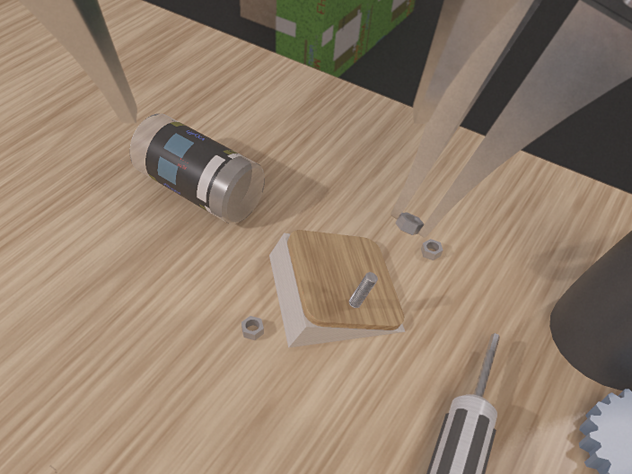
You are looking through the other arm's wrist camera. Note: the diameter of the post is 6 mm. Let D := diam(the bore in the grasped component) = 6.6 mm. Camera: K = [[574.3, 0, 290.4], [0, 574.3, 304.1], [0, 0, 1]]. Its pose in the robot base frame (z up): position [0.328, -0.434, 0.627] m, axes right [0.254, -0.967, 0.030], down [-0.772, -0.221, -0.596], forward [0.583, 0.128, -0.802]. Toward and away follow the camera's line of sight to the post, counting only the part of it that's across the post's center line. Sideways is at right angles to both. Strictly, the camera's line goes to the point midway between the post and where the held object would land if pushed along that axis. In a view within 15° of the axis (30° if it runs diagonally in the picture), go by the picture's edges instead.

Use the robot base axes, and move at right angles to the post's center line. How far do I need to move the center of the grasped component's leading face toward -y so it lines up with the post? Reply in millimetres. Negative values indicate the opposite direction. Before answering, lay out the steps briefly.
Move to the right ≈ -1.0 mm, along [-0.27, -0.93, -0.23]
Move away from the viewer ≈ -9.6 mm, along [0.95, -0.23, -0.19]
y: -1.0 × -0.93 + -9.6 × -0.23 = 3.1 mm
=> -3.1
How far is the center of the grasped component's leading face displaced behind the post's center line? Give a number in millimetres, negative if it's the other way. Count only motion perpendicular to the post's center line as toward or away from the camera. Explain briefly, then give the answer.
Leading end at (406, 228), post at (372, 276)
Gap along the axis ≈ 24.5 mm
Pushed straight on, it lands at (381, 266)
Its miss has a component of 13.7 px away from the viewer
Scale that way ≈ 1.42 px/mm
Offset = 13.7 / 1.42 = 9.6 mm
=> 9.6
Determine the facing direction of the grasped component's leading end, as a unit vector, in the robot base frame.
[-0.38, 0.23, -0.89]
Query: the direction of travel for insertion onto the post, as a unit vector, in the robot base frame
[-0.13, 0.27, -0.95]
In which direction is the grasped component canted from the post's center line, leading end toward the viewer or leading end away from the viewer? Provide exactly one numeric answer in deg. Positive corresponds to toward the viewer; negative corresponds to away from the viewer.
14
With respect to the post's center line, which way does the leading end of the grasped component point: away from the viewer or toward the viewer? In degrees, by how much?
toward, 14°
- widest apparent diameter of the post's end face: 13 px
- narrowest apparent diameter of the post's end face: 8 px
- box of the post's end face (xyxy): [366, 271, 378, 281]
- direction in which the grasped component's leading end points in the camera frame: [-0.34, 0.78, 0.52]
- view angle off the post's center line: 50°
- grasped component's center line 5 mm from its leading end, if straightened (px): (412, 220)
